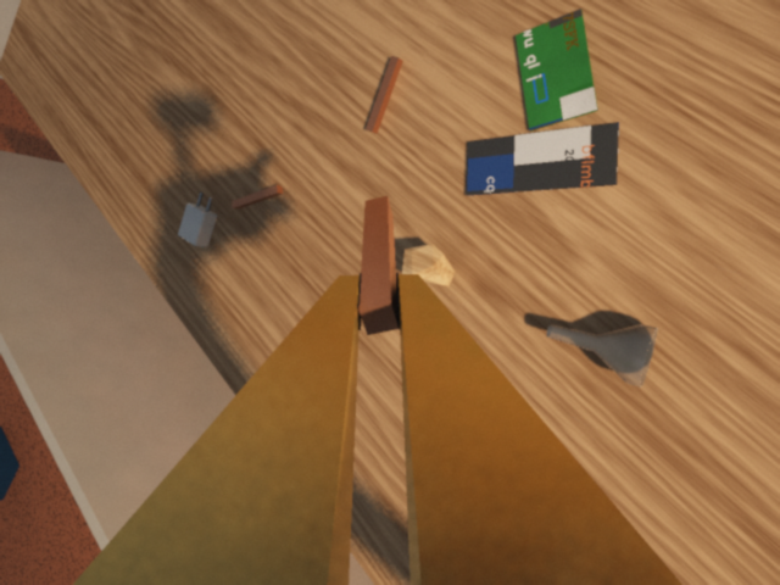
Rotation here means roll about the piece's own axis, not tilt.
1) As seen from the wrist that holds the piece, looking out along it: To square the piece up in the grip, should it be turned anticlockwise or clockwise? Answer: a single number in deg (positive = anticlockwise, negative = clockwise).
-13
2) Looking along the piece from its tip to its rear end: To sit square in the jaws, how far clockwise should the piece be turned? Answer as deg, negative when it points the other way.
-13
